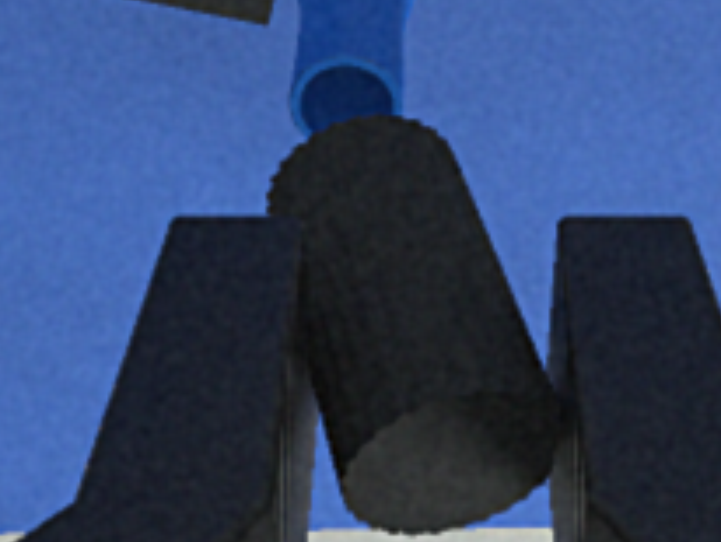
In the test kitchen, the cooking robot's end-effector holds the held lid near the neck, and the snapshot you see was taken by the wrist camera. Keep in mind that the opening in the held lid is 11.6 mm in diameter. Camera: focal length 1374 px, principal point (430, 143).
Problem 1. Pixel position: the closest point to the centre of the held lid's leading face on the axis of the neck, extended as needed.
(340, 180)

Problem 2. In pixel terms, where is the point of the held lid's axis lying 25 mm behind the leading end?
(442, 423)

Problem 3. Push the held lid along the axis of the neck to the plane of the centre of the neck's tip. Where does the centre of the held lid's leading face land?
(366, 114)

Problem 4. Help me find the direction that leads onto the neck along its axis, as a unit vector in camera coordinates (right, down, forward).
[-0.01, -0.54, 0.84]

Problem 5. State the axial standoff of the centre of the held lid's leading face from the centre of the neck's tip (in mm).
12.3 mm

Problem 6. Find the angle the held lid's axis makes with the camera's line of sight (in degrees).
46°

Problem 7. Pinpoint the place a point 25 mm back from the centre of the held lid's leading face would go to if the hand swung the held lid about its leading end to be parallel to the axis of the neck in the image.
(352, 391)

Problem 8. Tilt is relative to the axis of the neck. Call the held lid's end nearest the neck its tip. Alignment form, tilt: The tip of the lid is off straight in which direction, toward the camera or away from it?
The tip is off straight by 9° toward the camera.

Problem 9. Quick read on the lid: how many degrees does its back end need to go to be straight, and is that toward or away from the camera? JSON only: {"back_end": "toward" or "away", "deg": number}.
{"back_end": "toward", "deg": 9}

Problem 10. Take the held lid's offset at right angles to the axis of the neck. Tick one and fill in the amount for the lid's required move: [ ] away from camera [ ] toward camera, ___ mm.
Toward camera, 0.7 mm

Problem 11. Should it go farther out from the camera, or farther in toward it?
Farther in toward the camera, 0.7 mm.

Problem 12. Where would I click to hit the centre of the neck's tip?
(346, 106)

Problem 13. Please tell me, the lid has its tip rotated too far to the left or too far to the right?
Too far to the left.

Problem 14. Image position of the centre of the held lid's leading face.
(362, 189)

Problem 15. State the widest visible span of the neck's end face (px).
116 px

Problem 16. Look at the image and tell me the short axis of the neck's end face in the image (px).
98 px
